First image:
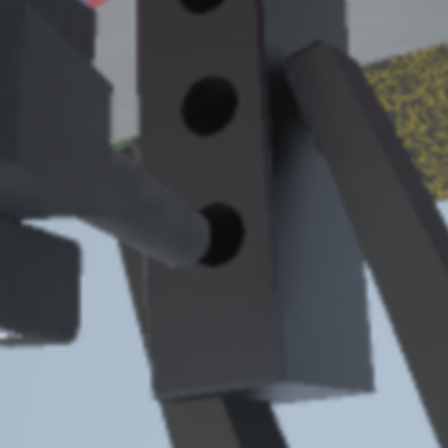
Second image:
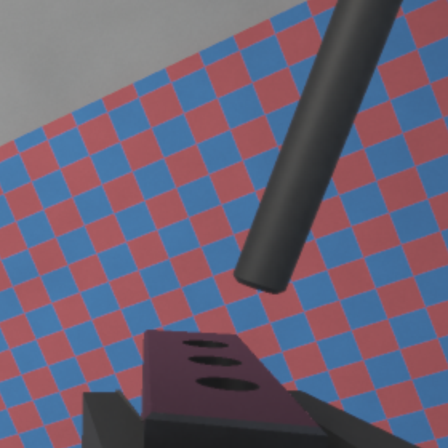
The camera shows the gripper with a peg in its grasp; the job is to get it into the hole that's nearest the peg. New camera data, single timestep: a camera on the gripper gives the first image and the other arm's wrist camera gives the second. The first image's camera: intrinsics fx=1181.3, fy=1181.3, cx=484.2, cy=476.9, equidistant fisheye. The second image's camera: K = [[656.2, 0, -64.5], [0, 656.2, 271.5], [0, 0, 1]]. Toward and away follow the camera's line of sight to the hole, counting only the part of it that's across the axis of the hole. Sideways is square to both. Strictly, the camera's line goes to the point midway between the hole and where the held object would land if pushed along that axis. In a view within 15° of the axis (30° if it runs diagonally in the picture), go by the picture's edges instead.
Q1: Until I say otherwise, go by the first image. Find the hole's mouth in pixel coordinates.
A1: (215, 234)

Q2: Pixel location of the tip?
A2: (181, 238)

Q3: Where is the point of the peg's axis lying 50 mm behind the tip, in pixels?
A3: (68, 167)

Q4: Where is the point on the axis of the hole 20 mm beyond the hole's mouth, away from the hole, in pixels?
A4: (146, 210)

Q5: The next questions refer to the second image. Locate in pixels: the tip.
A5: (256, 287)

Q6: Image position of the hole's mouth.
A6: (227, 383)

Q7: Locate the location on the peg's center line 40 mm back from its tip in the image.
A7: (357, 30)

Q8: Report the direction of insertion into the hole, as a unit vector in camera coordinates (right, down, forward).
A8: [-0.01, 1.00, 0.07]

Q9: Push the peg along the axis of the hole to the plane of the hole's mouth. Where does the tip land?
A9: (252, 390)

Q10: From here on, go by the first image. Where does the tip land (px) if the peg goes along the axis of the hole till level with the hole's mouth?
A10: (236, 255)

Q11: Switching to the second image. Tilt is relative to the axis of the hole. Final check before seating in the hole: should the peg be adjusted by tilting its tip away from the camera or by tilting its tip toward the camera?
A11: It should be adjusted by tilting its tip 2° toward the camera.

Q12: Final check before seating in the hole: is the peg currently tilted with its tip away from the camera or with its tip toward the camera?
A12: It is tilted with its tip 2° away from the camera.

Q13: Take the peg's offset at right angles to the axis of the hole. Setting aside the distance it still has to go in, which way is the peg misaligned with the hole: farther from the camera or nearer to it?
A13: Nearer

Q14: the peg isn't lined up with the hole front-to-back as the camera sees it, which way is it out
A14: forward, toward the camera

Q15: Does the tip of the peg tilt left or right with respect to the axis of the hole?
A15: Left

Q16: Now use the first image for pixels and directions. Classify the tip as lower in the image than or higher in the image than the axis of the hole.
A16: Lower

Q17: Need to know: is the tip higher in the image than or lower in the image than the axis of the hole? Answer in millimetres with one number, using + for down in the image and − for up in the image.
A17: +1.9
